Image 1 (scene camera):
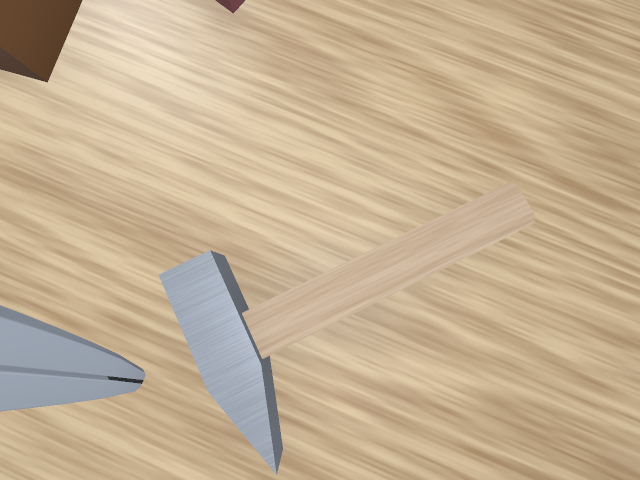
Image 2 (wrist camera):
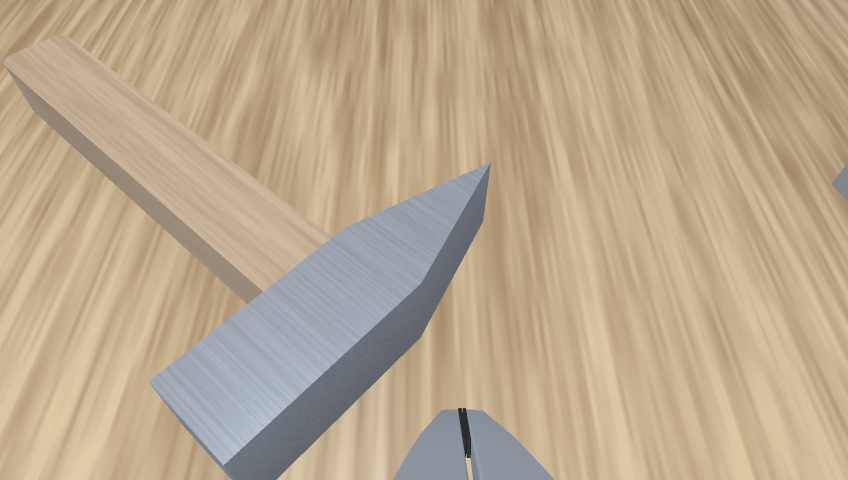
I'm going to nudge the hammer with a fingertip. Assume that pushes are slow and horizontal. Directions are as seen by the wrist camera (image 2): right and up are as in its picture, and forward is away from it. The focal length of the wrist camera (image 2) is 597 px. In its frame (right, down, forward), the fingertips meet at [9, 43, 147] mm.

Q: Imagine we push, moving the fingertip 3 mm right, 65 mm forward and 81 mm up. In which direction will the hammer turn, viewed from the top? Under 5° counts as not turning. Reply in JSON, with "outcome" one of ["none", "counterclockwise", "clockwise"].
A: {"outcome": "counterclockwise"}
